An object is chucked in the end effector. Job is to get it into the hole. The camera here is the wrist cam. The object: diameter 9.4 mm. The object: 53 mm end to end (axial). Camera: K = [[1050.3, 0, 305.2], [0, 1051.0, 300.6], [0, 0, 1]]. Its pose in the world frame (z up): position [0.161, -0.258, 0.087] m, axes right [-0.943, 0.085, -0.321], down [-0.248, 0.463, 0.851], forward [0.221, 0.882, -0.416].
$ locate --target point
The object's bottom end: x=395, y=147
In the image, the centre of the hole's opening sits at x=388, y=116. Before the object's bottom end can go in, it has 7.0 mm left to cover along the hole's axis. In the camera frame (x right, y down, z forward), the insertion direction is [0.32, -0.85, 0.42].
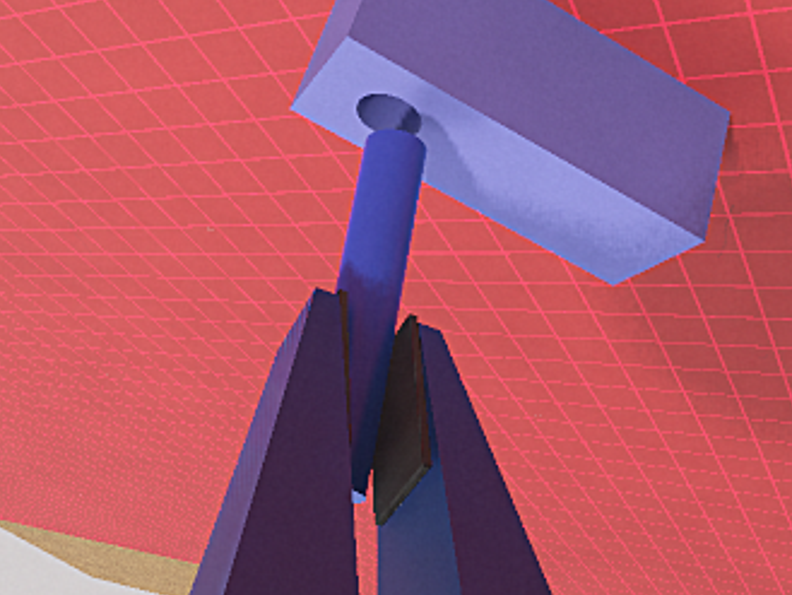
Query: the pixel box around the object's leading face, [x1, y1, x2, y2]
[365, 129, 426, 164]

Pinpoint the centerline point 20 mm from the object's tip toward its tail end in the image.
x=373, y=265

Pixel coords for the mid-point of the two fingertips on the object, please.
x=357, y=333

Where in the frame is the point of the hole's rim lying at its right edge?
x=421, y=128

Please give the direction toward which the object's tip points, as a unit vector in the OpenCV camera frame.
[0.19, -0.90, 0.39]

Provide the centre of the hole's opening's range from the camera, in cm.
16.6 cm

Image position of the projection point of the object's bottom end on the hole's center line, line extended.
x=375, y=151

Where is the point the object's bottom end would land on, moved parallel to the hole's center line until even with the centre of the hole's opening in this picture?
x=408, y=111

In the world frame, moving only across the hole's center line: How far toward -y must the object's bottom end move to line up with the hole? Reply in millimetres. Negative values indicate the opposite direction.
-2.4

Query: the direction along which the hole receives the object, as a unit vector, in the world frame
[0.00, 0.00, -1.00]

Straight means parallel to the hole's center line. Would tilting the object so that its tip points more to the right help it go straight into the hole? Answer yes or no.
yes

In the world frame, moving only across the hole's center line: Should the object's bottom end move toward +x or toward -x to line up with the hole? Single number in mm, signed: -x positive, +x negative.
-3.2

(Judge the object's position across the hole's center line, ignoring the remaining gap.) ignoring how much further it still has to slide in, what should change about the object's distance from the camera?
make it farther

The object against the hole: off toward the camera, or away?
toward the camera

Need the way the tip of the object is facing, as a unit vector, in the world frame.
[0.13, -0.05, -0.99]
